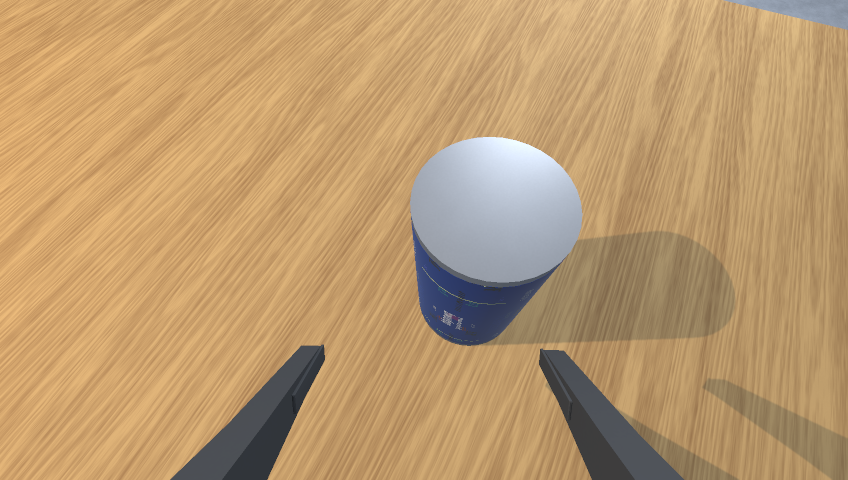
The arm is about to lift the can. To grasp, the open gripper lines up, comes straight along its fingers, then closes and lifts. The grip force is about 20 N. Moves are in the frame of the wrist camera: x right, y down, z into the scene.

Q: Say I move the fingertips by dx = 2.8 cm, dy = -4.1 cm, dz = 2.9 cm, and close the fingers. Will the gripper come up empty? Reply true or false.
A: false
